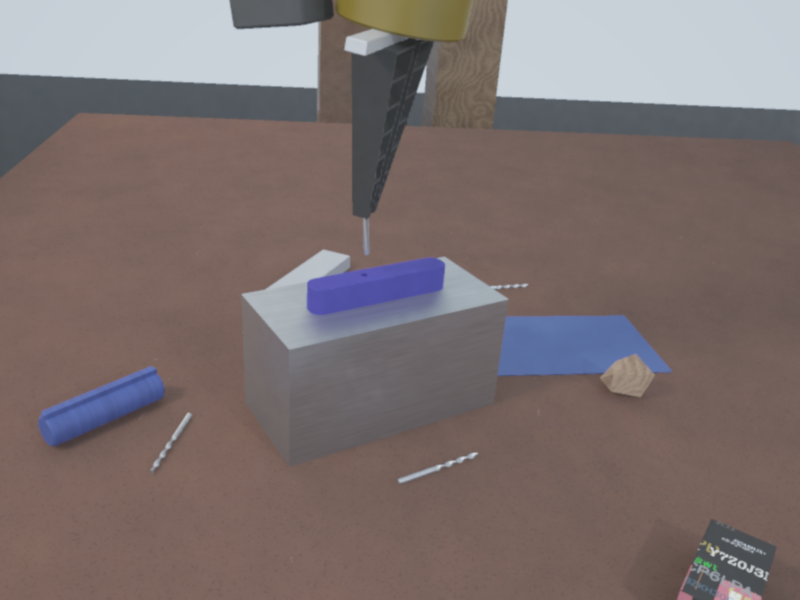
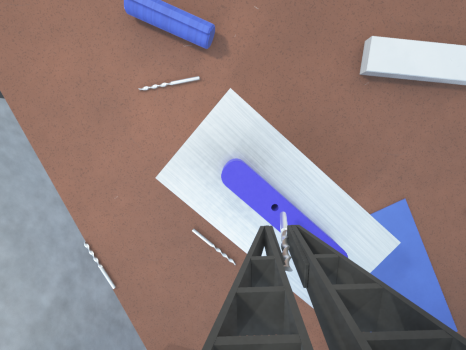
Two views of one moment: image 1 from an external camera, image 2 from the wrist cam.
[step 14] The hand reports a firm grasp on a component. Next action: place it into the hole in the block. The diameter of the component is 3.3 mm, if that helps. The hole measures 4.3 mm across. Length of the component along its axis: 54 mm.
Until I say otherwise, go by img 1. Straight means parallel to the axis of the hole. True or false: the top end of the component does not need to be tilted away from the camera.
False
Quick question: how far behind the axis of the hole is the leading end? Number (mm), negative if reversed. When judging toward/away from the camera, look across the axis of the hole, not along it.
+1.9
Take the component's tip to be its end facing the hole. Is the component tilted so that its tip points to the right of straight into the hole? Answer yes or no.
yes
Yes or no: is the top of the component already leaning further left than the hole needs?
yes
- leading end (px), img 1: [366, 253]
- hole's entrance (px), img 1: [364, 274]
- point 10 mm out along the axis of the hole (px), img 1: [365, 259]
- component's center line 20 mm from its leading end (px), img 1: [366, 224]
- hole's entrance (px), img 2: [274, 207]
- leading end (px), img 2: [283, 214]
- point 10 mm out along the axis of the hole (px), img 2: [278, 212]
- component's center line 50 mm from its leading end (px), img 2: [286, 261]
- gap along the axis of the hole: 12.7 mm
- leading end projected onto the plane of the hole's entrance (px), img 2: [278, 207]
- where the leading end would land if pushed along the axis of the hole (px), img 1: [365, 273]
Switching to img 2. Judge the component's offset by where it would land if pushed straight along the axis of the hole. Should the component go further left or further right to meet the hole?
left
